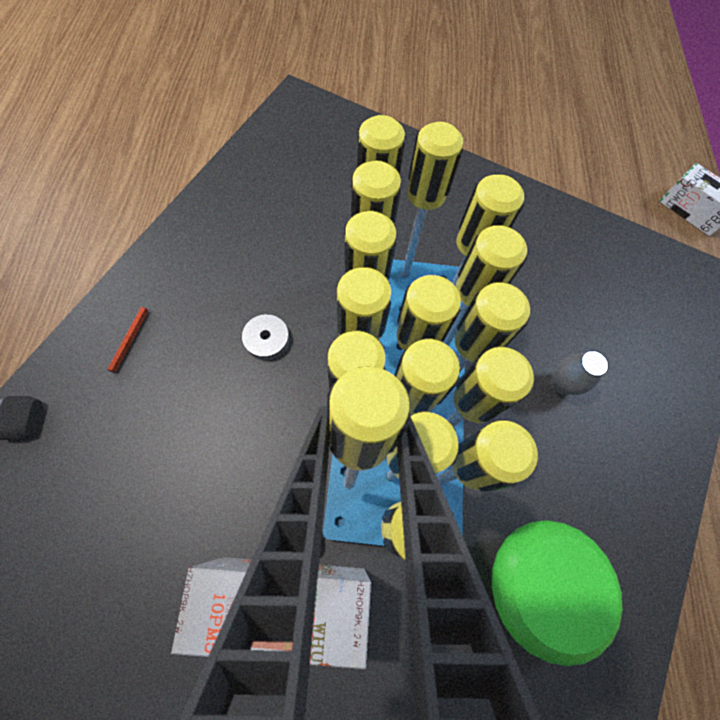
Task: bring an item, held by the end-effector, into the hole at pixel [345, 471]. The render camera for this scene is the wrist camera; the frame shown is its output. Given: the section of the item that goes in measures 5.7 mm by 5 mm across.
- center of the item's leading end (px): (349, 484)
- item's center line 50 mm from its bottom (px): (354, 463)
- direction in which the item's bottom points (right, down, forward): [-0.07, 0.44, 0.89]
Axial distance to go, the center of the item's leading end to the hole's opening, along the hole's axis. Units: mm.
Can't tell exactly when looking along the axis: probably 25 to 53 mm. A look from the side would settle it.
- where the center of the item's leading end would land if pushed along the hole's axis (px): (348, 488)
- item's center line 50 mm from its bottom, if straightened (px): (351, 474)
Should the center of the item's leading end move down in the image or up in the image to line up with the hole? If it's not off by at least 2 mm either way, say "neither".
up
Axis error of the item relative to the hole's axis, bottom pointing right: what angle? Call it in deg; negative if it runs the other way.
-1.5
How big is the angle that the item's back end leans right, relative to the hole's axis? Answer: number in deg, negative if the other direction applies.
1.5
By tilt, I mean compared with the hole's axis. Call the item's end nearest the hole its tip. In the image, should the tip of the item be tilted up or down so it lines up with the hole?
up
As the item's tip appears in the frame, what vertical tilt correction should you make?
Tip tilted up
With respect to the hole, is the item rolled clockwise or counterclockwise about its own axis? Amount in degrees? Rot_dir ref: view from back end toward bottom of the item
counterclockwise, 4.9 degrees
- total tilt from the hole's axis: 5.4 degrees
